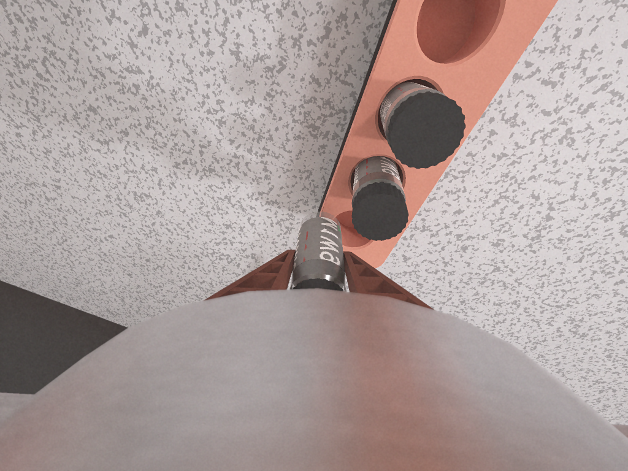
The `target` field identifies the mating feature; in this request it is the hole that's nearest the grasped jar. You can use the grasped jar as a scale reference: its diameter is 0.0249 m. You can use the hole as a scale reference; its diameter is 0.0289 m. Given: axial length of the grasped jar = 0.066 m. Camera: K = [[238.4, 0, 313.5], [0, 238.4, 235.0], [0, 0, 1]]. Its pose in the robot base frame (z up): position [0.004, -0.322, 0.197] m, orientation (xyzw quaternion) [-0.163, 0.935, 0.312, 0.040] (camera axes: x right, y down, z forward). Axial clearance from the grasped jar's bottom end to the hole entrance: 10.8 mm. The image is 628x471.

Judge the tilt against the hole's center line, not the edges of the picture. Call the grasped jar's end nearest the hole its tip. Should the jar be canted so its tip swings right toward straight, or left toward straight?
Right
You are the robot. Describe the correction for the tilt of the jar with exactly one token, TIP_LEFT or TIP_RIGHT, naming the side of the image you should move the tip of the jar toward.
TIP_RIGHT
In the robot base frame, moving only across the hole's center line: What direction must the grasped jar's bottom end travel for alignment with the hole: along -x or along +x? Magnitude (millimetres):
-x, 20.9 mm
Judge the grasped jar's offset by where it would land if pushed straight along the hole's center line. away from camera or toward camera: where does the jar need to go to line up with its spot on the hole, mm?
away from camera, 5.5 mm
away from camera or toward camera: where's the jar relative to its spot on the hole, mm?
toward camera, 5.5 mm
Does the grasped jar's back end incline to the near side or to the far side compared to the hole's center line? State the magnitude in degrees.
Near side, 1 degree
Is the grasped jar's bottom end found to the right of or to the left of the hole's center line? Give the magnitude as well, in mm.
Left, 20.3 mm
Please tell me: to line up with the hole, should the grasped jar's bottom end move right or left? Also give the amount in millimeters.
Right, 20.3 mm
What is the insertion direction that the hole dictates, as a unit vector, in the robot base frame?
[0.00, 0.00, -1.00]
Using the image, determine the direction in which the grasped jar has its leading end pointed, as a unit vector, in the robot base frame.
[0.13, 0.04, -0.99]
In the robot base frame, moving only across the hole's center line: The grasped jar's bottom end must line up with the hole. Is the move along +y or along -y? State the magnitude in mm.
+y, 1.4 mm
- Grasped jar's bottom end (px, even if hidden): (320, 227)
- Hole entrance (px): (352, 230)
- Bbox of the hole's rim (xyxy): [330, 211, 375, 248]
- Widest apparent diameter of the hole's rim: 45 px
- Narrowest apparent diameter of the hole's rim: 37 px
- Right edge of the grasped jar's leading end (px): (337, 229)
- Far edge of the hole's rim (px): (348, 247)
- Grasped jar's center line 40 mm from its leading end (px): (318, 274)
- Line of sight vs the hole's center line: 34 degrees
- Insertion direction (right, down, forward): [0.18, -0.57, 0.80]
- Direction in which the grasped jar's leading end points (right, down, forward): [0.04, -0.58, 0.81]
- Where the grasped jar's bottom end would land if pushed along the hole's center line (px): (322, 218)
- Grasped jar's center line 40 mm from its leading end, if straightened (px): (307, 273)
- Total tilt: 8 degrees
